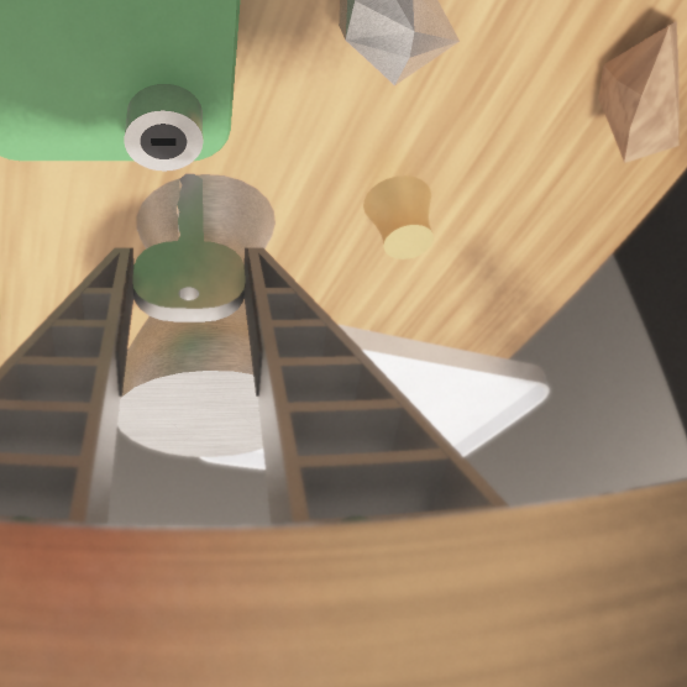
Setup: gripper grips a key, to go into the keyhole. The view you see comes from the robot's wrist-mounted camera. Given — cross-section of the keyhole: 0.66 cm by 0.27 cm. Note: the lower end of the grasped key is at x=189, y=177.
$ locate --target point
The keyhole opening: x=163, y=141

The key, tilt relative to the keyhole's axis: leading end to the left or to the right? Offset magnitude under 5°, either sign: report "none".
none
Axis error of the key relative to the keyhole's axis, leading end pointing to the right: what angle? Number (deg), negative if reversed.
1
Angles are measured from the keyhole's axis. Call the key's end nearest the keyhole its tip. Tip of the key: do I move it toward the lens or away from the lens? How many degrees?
Toward the lens, 14°
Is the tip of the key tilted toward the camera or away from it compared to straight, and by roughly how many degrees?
Away from the camera, 14°
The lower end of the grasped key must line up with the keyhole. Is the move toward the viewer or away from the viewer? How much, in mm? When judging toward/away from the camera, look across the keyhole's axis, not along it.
toward, 4 mm
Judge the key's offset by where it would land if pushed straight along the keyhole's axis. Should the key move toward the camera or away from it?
toward
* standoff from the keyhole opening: 9 mm
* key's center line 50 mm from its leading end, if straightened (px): x=189, y=342
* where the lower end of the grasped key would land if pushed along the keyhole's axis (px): x=189, y=153
